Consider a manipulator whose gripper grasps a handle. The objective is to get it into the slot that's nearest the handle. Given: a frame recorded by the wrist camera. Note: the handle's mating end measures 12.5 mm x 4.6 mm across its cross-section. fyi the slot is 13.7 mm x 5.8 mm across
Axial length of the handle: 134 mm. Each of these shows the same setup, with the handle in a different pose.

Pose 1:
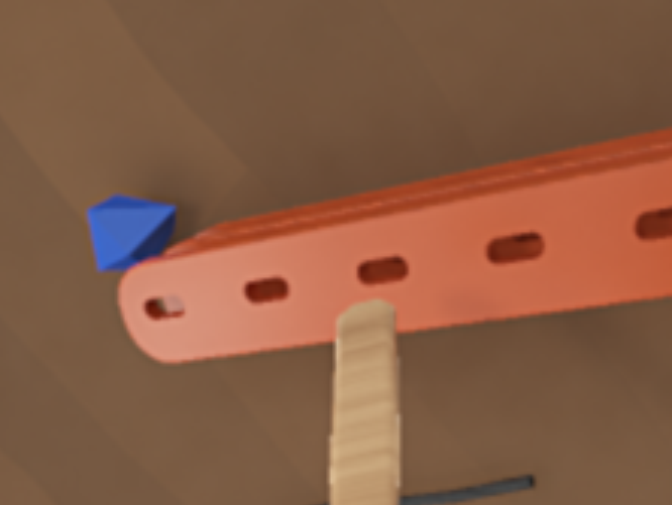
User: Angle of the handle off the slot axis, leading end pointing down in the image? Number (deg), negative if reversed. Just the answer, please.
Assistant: -10.8
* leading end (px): [366, 307]
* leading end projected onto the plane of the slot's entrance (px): [419, 265]

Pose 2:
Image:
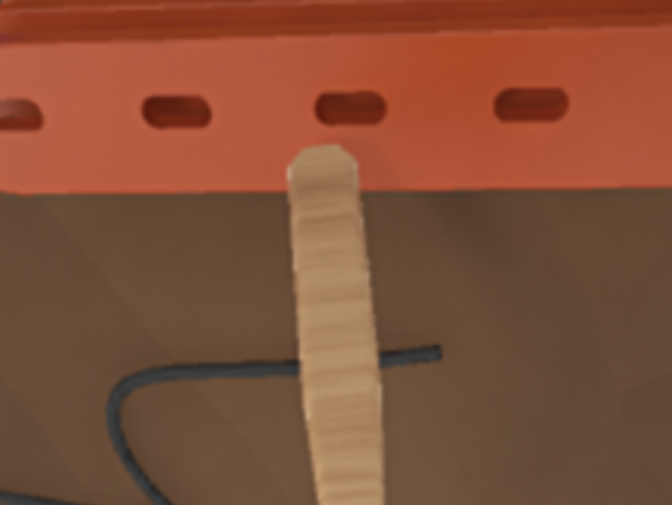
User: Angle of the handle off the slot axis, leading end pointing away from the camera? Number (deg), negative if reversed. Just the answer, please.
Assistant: -11.5
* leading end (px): [320, 153]
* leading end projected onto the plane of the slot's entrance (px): [327, 129]

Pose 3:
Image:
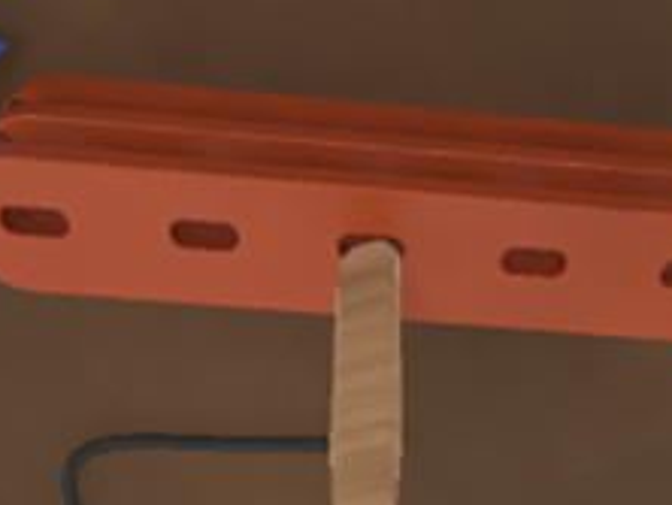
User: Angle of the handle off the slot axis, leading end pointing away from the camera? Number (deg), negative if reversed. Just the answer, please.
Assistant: -7.3
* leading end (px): [368, 250]
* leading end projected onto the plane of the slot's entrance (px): [368, 248]

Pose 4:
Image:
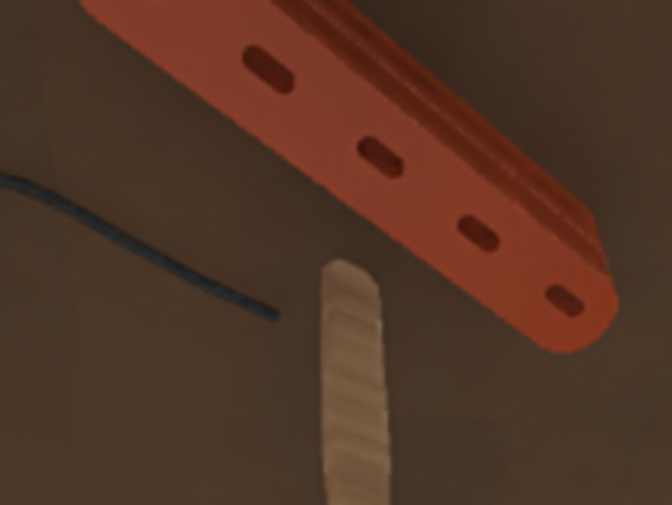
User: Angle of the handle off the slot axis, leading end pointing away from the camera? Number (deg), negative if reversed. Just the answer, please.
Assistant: -2.8
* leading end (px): [349, 270]
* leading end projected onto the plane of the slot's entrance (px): [349, 128]

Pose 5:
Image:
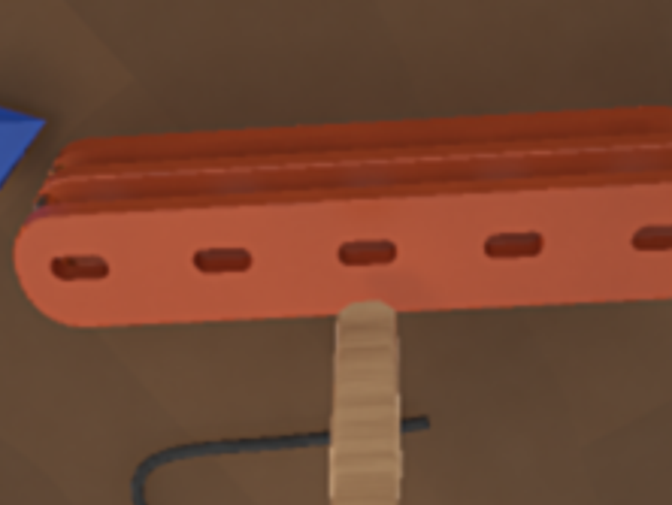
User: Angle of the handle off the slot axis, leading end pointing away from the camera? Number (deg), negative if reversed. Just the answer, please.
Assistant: 0.0
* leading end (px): [366, 307]
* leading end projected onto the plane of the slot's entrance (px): [367, 253]

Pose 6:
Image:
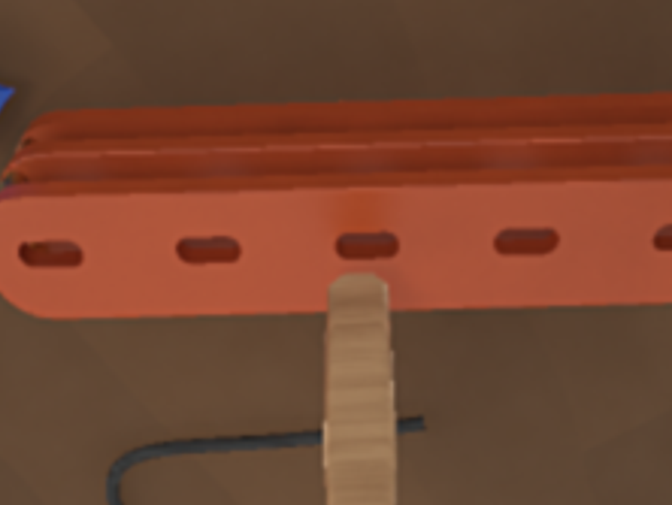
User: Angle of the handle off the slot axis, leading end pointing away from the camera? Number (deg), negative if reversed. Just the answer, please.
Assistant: -2.1
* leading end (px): [357, 279]
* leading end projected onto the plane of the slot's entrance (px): [357, 260]

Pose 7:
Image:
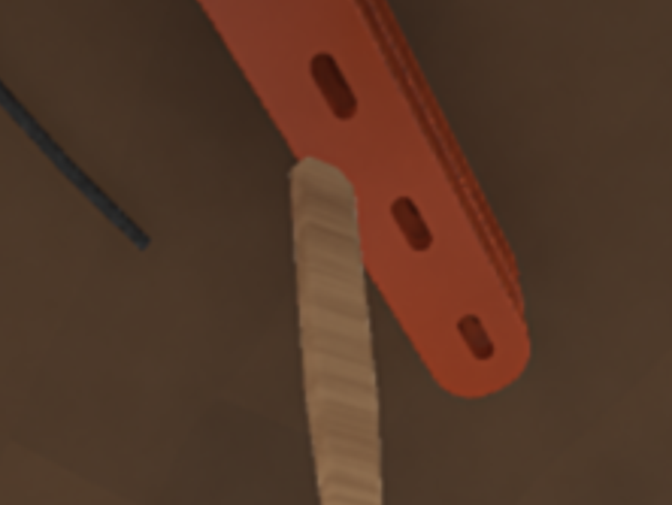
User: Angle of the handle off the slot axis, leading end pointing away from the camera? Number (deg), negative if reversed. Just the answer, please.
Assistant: -15.2
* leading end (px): [320, 168]
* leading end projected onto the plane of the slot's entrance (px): [332, 95]
